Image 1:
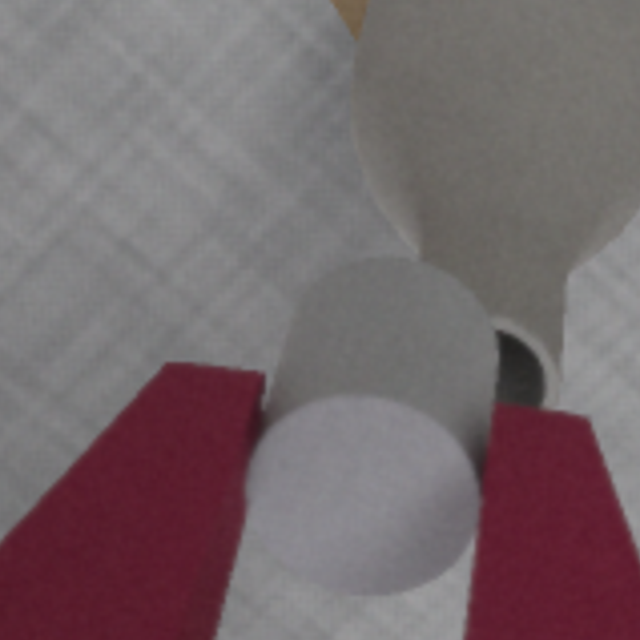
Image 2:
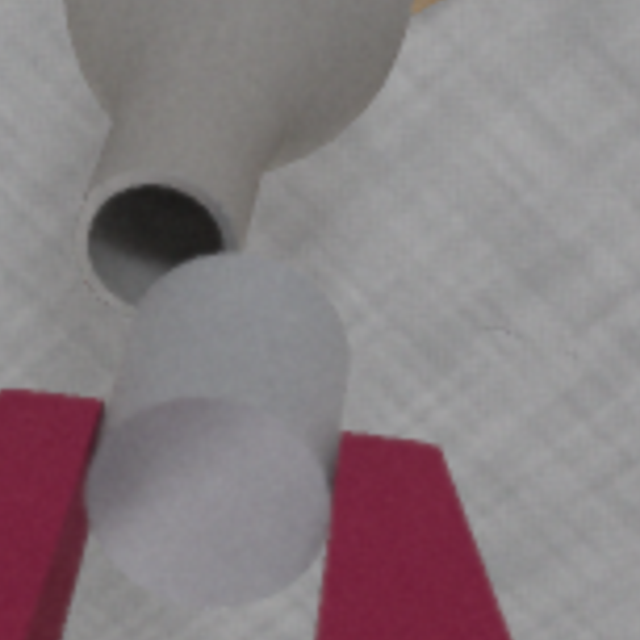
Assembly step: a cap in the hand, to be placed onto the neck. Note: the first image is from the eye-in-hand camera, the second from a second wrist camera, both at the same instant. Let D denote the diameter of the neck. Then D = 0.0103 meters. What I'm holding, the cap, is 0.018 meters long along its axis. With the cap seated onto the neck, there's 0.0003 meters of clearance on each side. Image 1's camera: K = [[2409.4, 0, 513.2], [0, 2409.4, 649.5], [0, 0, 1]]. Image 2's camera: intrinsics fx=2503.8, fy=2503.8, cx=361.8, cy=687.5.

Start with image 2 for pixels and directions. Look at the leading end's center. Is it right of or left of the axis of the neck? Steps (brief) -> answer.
Leading end at [238, 353], neck at [156, 249]
Gap along the axis ≈ 4.3 mm
Pushed straight on, it lands at [246, 321]
Its miss has a component of 106.1 px right
Scale that way ≈ 16.36 px/mm
Offset = 106.1 / 16.36 = 6.5 mm
Answer: Right
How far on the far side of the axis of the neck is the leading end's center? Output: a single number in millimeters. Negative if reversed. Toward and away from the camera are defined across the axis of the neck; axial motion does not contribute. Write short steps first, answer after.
Image 2: leading end at [238, 353], neck at [156, 249]
Image 1: leading end at [392, 351], neck at [482, 384]
Let g be the gap along the axis, d the offset away from image 2's camera, and s the offset to the right in image 2
s ≈ 6.5 mm
In image 2 it looks 4.3 mm out along the axis: 0.45 g + 0.89 d - 0.04 s = 4.3
In image 1 it looks -1.5 mm out along the axis: 0.49 g - 0.86 d - 0.15 s = -1.5
Solving: g = 4.2 mm, d = 3.0 mm
Answer: 3.0
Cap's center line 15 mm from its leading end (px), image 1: [368, 473]
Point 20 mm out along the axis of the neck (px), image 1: [464, 551]
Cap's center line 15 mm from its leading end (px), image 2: [213, 479]
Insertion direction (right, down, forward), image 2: [0.07, -0.57, 0.82]
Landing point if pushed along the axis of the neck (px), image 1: [398, 319]
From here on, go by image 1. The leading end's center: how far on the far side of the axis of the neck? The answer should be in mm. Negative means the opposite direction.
-3.9
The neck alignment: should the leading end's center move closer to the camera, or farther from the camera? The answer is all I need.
Farther
